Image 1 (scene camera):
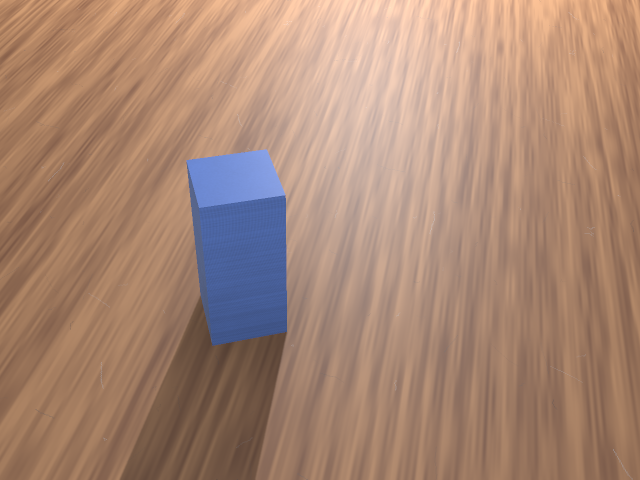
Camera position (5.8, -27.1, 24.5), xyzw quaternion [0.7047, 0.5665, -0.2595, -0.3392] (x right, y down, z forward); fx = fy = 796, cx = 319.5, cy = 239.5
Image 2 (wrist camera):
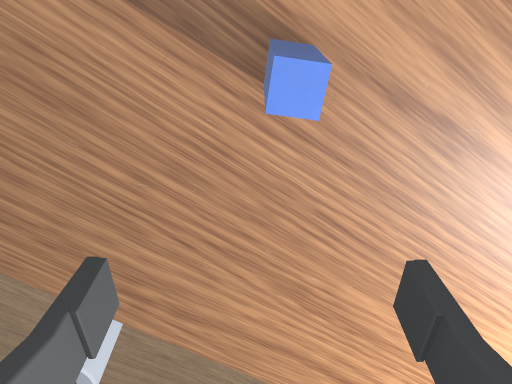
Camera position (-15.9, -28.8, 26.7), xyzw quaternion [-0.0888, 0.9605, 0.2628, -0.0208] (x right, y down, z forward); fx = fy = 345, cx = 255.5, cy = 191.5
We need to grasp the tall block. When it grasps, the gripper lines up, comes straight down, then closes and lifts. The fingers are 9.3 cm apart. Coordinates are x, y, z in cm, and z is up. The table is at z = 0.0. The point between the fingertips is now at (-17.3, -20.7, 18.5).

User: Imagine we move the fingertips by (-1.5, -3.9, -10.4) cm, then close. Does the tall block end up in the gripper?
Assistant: No.

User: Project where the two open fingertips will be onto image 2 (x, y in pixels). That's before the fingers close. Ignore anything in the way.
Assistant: (210, 89) and (385, 90)

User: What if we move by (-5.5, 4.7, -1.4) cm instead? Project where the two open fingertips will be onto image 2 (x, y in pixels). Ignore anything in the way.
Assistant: (254, 350) and (464, 352)

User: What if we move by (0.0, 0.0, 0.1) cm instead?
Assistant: (112, 283) and (400, 286)
